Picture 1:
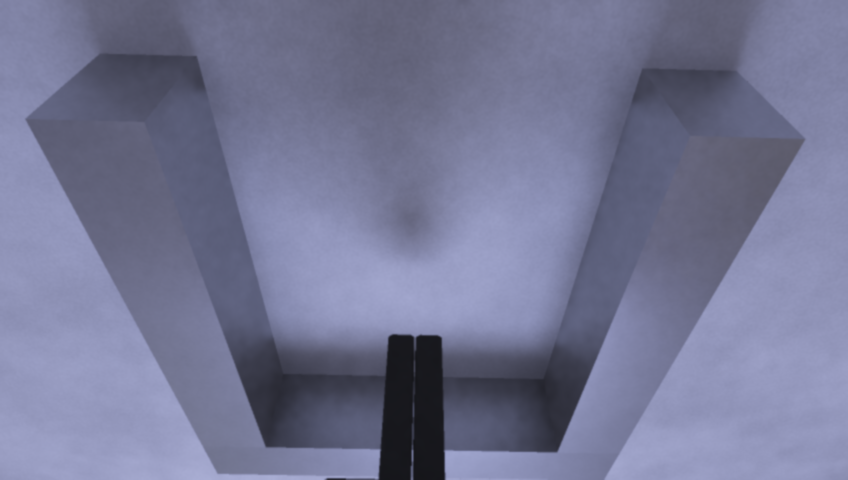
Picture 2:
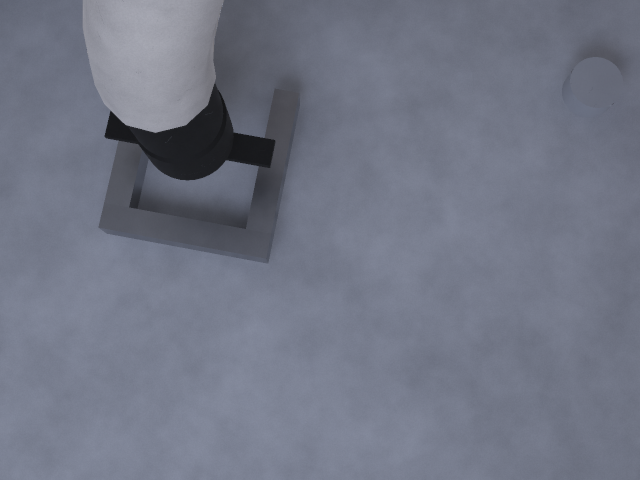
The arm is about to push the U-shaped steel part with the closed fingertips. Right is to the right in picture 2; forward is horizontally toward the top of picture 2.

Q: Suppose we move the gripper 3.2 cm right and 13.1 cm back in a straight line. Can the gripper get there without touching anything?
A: No
